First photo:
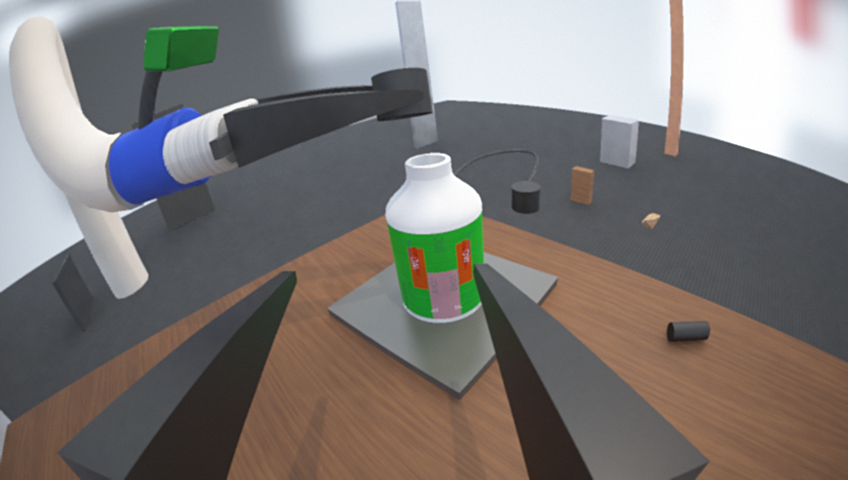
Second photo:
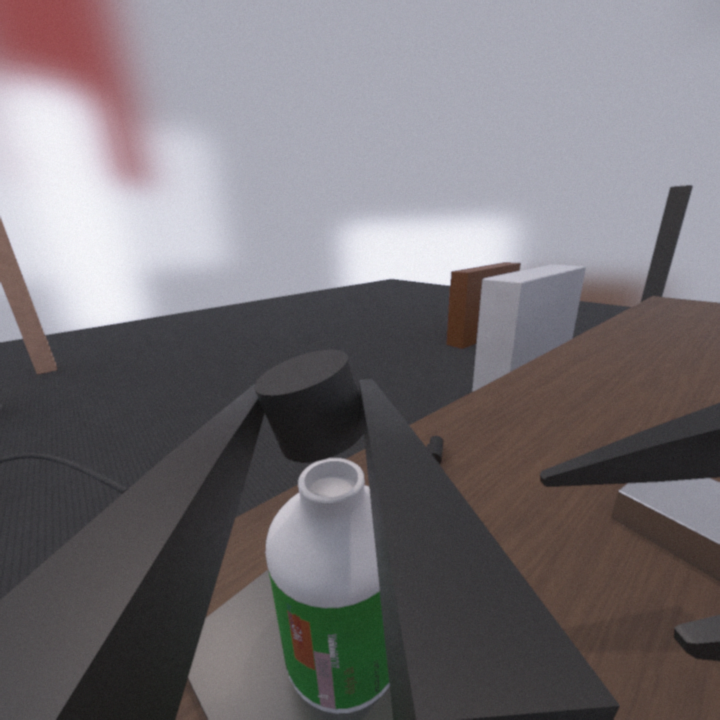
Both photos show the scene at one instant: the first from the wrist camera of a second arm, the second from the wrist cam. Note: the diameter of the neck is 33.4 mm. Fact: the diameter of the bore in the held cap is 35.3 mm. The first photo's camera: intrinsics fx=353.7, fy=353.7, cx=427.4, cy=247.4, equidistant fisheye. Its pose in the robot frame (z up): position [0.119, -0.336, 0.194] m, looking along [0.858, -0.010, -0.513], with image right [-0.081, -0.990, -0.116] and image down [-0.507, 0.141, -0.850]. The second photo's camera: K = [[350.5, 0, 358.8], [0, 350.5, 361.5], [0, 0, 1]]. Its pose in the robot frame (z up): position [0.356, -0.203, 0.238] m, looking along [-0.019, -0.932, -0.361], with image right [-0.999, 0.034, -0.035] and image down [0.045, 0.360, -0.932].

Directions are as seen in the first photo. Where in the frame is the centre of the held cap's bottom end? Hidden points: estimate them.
[405, 116]
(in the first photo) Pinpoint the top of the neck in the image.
[427, 159]
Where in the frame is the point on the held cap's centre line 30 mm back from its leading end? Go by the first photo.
[399, 76]
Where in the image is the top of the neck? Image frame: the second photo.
[331, 477]
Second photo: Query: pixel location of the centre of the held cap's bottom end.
[324, 433]
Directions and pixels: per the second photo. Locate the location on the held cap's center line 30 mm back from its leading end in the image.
[302, 373]
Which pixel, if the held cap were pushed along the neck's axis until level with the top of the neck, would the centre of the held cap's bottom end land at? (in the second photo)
[329, 494]
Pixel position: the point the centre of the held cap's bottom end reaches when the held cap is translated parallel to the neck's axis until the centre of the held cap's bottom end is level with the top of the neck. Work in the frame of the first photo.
[411, 161]
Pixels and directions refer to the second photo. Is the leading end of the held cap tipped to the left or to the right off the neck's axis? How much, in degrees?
Right, 13°
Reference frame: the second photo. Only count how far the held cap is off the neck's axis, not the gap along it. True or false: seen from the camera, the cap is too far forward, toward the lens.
True
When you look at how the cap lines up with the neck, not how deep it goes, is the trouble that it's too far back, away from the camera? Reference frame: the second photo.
No
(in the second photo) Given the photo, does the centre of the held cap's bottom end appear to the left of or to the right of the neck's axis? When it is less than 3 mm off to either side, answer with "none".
none
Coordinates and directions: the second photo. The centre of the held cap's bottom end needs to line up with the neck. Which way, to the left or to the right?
Right
